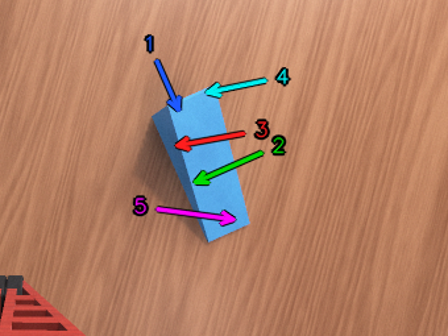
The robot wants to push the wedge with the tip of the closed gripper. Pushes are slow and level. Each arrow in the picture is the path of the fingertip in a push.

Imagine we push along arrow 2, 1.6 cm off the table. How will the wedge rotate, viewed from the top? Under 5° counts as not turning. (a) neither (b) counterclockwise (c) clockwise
c
